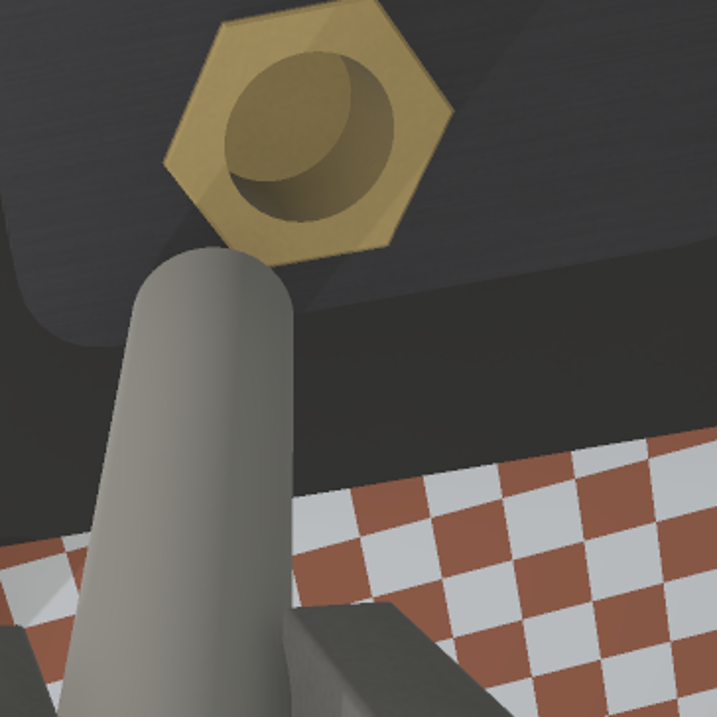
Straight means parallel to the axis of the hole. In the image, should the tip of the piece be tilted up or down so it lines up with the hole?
down

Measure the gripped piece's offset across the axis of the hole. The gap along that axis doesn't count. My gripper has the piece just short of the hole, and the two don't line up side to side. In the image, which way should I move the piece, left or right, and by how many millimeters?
Right, 9.3 mm

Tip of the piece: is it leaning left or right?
Right.

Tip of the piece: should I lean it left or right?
Left.

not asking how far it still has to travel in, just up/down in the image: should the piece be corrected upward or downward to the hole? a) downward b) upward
b

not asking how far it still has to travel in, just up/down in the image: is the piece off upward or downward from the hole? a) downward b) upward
a
